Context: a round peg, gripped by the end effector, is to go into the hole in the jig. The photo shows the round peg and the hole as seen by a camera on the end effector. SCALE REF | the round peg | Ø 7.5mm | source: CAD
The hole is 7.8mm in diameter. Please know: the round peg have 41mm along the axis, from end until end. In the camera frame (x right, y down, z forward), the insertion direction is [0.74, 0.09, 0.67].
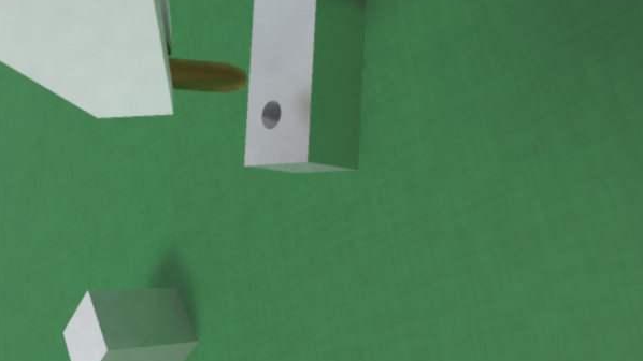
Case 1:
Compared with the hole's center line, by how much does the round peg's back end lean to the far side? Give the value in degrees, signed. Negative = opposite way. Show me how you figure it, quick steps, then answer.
If it were straight, the round peg would be seen about 53° from end-on
It's seen about 72° from end-on
Its back end leans 72 - 53 = 19° to the far side, so its tip points to the near side
Answer: 19
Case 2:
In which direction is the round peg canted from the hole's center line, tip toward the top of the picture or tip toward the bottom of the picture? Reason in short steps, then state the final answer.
Tip at (243, 79)
10 mm back along its center line: (205, 76)
If it were straight, that would be at (211, 71)
The difference has a component of 6.3 px toward the bottom of the picture
At about 4.09 px/mm, that's 6.3 / 4.09 = 1.5 mm
Its back end leans asin(1.5 / 10) = 9° that way, so its tip points toward the top of the picture
Answer: Up
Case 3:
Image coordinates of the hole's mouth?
(271, 114)
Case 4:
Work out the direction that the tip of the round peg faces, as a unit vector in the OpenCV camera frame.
[0.93, 0.01, 0.38]
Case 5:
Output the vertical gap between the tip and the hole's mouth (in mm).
11.3
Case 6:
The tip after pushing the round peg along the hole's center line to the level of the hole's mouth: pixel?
(276, 88)
